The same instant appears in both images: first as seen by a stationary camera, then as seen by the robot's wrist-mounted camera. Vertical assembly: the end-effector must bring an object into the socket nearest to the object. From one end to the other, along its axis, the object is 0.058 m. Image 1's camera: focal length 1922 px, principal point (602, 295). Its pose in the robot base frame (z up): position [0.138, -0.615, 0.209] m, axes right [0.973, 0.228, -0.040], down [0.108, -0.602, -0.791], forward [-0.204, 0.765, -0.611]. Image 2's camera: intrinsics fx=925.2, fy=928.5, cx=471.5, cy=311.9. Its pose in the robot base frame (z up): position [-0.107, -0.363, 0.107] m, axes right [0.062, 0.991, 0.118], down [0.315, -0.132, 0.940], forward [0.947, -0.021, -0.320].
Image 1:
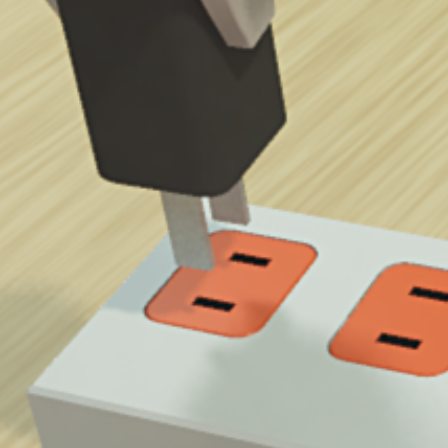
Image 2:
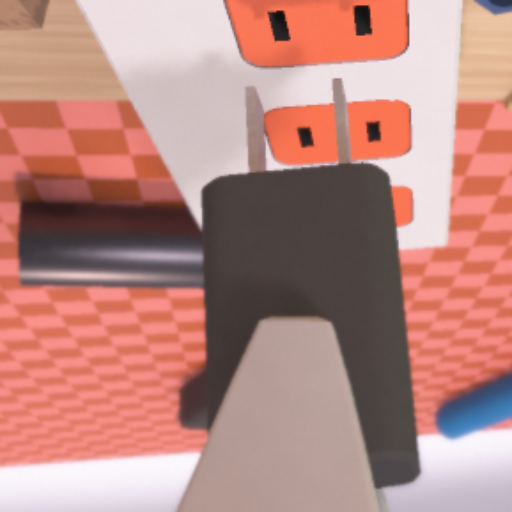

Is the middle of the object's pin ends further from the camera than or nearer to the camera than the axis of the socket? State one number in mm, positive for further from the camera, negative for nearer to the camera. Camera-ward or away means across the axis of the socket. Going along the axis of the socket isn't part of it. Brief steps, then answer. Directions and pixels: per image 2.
Image 2: tip at (296, 92), socket at (321, 23)
Image 1: tip at (214, 244), socket at (232, 281)
Let g be the gap along the axis, d the offset away from image 2's camera, and s the offset to the right in image 2
s ≈ -4.4 mm
In image 2 it looks 9.7 mm out along the axis: 0.8 g + 0.6 d + 0.01 s = 9.7
In image 1 it looks 6.4 mm out along the axis: 0.81 g - 0.37 d + 0.46 s = 6.4
Solving: g = 11.1 mm, d = 1.5 mm
Final answer: 1.5
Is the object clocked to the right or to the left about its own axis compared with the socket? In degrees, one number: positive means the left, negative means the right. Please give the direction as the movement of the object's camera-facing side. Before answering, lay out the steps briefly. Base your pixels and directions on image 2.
Across its tip, its midline runs from (249, 96) to (344, 88)
Matched to the socket, that would run from (248, 96) to (344, 88)
So it's rolled about 2° to the left
Final answer: 2
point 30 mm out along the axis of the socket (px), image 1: (201, 129)
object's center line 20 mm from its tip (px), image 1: (193, 140)
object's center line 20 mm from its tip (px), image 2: (304, 213)
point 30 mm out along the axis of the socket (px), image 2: (335, 200)
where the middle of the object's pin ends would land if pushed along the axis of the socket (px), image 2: (292, 30)
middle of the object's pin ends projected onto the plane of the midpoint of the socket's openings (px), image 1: (225, 298)
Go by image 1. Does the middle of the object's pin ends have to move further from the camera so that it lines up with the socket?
yes
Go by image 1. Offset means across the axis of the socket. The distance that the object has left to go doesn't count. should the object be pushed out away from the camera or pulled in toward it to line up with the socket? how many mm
pushed out away from the camera, 4.3 mm
